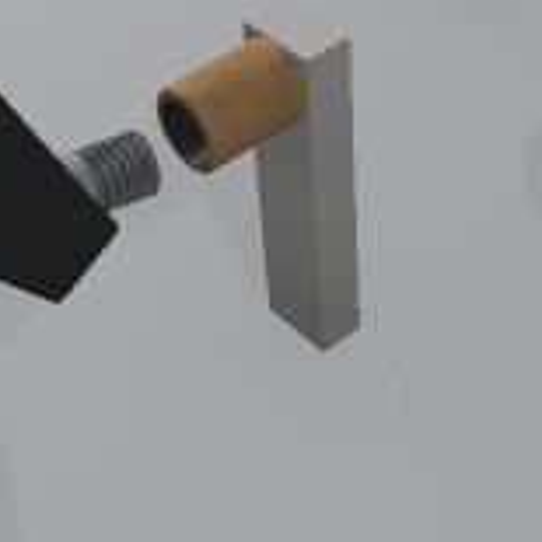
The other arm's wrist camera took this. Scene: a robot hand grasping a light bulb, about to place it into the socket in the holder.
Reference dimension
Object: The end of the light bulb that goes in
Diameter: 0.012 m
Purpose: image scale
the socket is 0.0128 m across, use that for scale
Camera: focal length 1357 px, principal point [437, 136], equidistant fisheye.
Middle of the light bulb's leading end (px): [144, 162]
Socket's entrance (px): [184, 132]
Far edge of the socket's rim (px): [170, 140]
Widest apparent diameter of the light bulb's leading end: 69 px
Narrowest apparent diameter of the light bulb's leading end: 26 px
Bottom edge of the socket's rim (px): [203, 165]
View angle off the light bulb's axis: 68°
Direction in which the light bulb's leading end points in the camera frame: [0.77, -0.31, 0.56]
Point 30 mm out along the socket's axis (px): [38, 218]
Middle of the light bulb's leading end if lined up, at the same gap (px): [143, 156]
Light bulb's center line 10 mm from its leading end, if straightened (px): [95, 190]
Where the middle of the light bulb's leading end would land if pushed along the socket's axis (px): [185, 138]
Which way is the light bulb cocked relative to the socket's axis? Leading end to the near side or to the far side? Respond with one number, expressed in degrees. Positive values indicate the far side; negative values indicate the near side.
0
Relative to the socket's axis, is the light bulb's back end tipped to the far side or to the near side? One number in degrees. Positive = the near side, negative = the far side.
0
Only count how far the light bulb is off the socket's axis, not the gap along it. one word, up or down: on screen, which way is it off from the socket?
down
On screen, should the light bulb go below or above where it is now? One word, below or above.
above
